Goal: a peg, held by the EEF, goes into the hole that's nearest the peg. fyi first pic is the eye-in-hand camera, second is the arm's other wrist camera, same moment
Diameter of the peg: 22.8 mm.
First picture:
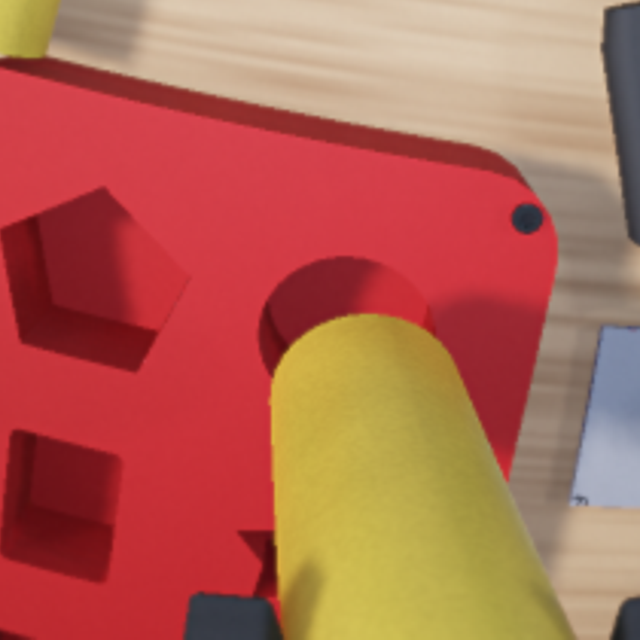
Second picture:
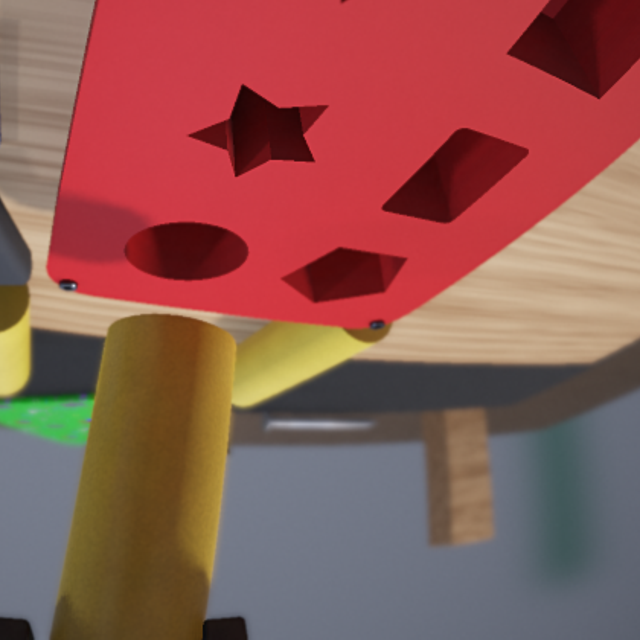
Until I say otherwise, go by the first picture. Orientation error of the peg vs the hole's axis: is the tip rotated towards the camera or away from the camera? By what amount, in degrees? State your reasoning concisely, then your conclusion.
Tip at (366, 398)
30 mm back along its center line: (396, 529)
If it were straight, that would be at (369, 516)
The difference has a component of 13.5 px away from the camera
At about 8.58 px/mm, that's 13.5 / 8.58 = 1.6 mm
Its back end leans asin(1.6 / 30) = 3° that way, so its tip points towards the camera
=> Towards, 3°

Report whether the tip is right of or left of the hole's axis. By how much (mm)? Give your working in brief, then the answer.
Tip at (366, 398), hole at (346, 338)
Gap along the axis ≈ 18.3 mm
Pushed straight in, it lands at (365, 347)
Its miss has a component of 18.7 px right
Scale that way ≈ 7.47 px/mm
Offset = 18.7 / 7.47 = 2.5 mm
=> Right, 2.5 mm

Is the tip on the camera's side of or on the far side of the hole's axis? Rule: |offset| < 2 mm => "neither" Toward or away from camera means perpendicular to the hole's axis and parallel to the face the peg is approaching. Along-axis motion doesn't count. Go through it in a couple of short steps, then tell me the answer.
The first picture: tip at (366, 398), hole at (346, 338)
The second picture: tip at (171, 341), hole at (186, 254)
Let g be the gap along the axis, d the offset away from the first picture's camera, and s the offset to the right in the first picture
s ≈ 2.5 mm
In the first picture it looks 7.4 mm out along the axis: 0.35 g + 0.94 d - 0.02 s = 7.4
In the second picture it looks 15.5 mm out along the axis: 0.88 g - 0.47 d - 0.06 s = 15.5
Solving: g = 18.4 mm, d = 1.1 mm
=> neither

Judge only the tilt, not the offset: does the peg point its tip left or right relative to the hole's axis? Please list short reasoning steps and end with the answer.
Tip at (366, 398)
30 mm back along its center line: (396, 529)
If it were straight, that would be at (369, 516)
The difference has a component of 27.5 px right
At about 10.61 px/mm, that's 27.5 / 10.61 = 2.6 mm
Its back end leans asin(2.6 / 30) = 5° that way, so its tip points left
=> Left

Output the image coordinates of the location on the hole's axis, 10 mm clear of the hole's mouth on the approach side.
(346, 365)

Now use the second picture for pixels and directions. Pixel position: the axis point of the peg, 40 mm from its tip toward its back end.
(137, 572)

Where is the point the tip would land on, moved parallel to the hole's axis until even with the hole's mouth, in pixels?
(174, 250)

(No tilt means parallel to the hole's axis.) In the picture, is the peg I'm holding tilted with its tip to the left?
No

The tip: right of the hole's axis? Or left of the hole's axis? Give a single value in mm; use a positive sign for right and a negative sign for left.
-2.4
